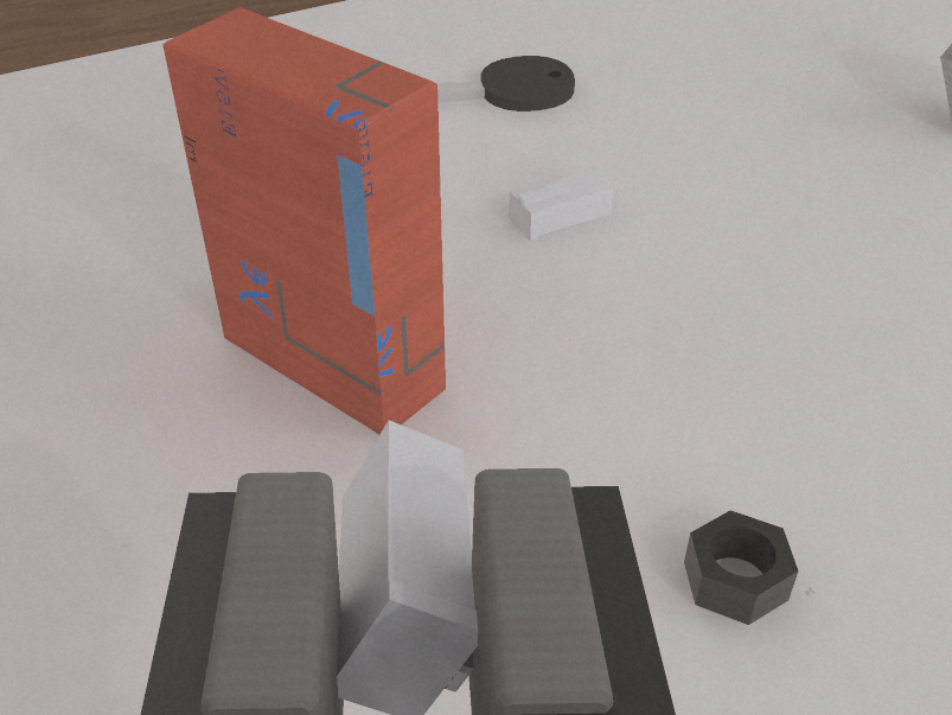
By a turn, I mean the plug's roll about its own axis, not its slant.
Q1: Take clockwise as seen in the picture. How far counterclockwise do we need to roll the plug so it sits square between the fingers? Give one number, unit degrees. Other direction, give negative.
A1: +27
